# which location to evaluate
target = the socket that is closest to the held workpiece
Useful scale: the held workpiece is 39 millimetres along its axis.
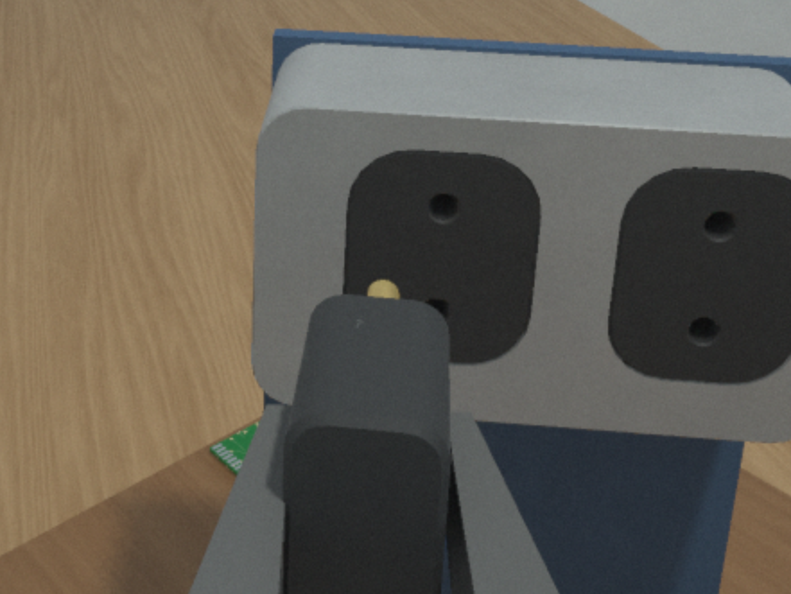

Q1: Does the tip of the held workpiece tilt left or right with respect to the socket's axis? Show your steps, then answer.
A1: Tip at [380, 349]
30 mm back along its center line: [366, 504]
If it were straight, that would be at [377, 502]
The difference has a component of 10.6 px left
At about 8.56 px/mm, that's 10.6 / 8.56 = 1.2 mm
Its rear end leans asin(1.2 / 30) = 2° that way, so its tip points right
Final answer: right
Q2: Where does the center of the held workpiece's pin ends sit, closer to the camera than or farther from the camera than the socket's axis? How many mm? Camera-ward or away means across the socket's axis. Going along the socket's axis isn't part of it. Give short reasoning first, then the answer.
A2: Tip at [380, 349], socket at [439, 261]
Gap along the axis ≈ 21.6 mm
Pushed straight in, it lands at [382, 271]
Its miss has a component of 9.7 px farther from the camera
Scale that way ≈ 5.49 px/mm
Offset = 9.7 / 5.49 = 1.8 mm
Final answer: farther, 1.8 mm
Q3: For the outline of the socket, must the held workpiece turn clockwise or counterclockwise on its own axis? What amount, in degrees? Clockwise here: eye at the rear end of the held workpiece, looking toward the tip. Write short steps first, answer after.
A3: Across its tip, its midline runs from [366, 348] to [395, 351]
Matched to the socket, that would run from [366, 348] to [395, 351]
So it's rolled about 0°
Final answer: 0°
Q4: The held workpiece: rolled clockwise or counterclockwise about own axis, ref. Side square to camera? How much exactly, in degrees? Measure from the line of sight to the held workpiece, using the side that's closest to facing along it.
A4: counterclockwise, 2°
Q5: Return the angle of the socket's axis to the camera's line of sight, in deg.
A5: 30°
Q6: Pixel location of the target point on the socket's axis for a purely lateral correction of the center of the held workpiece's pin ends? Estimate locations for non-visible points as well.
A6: [445, 339]
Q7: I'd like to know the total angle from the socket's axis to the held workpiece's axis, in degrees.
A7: 2°
